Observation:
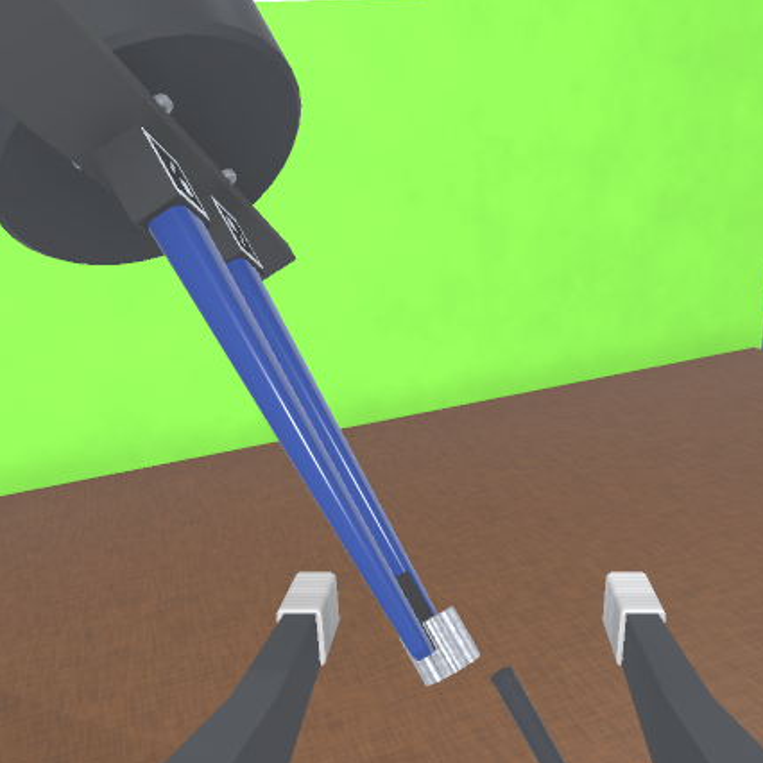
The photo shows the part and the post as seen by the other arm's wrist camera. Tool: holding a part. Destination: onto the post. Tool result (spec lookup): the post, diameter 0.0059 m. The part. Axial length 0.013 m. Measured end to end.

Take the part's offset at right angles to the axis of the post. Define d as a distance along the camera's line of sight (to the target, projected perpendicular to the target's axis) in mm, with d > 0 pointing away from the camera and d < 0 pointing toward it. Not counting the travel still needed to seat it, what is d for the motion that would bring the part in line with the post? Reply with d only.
-2.2
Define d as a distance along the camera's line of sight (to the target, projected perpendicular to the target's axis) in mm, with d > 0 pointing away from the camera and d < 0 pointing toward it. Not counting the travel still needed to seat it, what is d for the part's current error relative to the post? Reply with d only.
2.2
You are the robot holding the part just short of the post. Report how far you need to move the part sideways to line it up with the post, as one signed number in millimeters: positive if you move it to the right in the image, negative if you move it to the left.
+9.4 mm
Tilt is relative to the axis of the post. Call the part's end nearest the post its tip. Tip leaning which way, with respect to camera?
Toward the camera.
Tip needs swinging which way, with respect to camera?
Away from the camera.
